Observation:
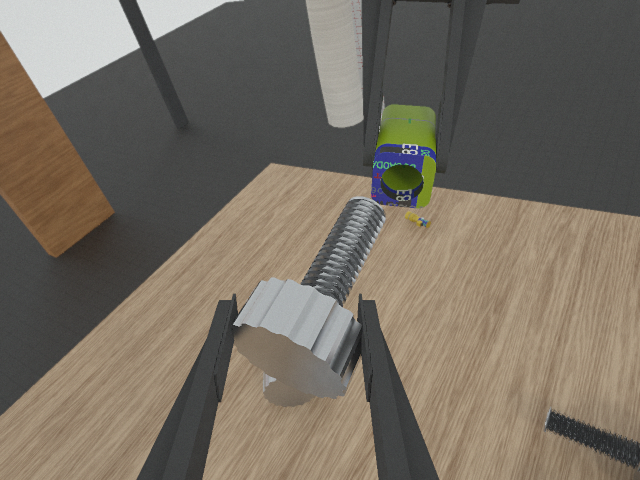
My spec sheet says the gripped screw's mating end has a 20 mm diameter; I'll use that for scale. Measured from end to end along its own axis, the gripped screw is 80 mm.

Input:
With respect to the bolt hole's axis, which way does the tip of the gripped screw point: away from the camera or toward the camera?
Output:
toward
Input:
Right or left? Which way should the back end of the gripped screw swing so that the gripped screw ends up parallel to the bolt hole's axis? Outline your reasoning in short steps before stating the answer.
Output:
Tip at (366, 211)
50 mm back along its center line: (320, 298)
If it were straight, that would be at (352, 289)
The difference has a component of 32.6 px left
At about 2.6 px/mm, that's 32.6 / 2.6 = 12.5 mm
Its back end leans asin(12.5 / 50) = 14° that way, so its tip points right
So: right
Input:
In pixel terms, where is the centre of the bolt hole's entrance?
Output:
(401, 183)
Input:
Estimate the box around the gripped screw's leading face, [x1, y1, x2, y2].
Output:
[348, 196, 385, 225]
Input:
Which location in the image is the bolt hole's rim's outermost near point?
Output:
(404, 164)
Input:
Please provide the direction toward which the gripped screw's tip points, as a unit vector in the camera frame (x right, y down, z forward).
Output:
[0.42, -0.72, 0.55]
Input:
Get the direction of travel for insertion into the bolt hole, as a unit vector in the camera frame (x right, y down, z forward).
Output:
[0.18, -0.63, 0.75]
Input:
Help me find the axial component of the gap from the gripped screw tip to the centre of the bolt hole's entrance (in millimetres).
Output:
26.9 mm
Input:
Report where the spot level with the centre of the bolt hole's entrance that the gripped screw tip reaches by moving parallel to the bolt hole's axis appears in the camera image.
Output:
(372, 179)
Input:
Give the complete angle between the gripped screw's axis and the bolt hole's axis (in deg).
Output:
19°
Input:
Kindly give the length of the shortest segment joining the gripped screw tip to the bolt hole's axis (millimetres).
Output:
14.7 mm
